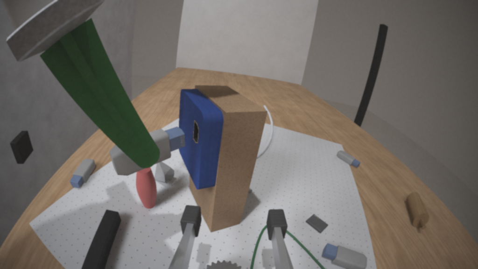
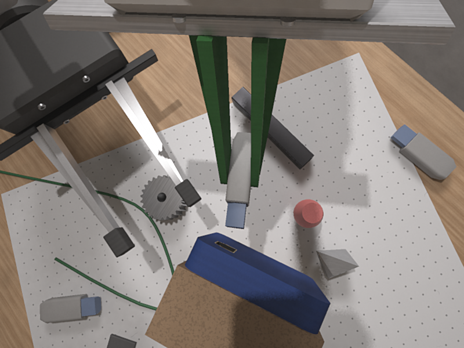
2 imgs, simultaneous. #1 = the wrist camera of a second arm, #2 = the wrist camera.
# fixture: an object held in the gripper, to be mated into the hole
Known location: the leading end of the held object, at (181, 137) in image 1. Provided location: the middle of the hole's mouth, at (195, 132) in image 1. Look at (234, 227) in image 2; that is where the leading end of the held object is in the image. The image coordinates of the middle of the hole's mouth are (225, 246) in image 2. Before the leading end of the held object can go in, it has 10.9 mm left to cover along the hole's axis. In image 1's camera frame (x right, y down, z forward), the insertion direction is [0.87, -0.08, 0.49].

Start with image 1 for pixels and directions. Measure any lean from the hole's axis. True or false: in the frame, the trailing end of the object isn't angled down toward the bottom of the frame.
False
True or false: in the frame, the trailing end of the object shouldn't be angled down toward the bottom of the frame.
True
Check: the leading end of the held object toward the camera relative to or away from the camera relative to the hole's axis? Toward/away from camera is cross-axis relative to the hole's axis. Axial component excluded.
Away
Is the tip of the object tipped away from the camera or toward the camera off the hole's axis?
Away
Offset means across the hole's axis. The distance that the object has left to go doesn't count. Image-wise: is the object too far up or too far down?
Too far down
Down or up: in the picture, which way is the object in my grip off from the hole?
down
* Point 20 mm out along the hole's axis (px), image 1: (169, 135)
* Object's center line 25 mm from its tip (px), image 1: (150, 148)
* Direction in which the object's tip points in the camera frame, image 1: [0.68, -0.30, 0.67]
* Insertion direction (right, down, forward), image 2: [-0.42, 0.90, -0.08]
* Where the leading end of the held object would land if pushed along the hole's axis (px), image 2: (226, 246)
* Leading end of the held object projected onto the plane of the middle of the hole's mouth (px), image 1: (195, 136)
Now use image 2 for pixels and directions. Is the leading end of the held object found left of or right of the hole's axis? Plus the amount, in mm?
0.2 mm right
